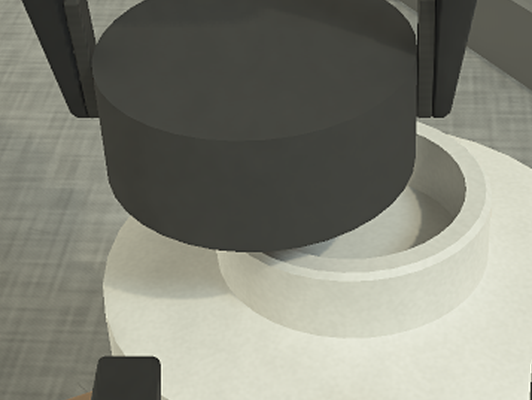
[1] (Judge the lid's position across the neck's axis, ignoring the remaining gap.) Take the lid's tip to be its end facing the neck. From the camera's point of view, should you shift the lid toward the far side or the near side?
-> The near side
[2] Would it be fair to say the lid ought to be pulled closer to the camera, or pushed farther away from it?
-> pulled
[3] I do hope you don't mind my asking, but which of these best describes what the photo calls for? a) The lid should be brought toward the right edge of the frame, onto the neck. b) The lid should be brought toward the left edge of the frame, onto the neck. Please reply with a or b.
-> a
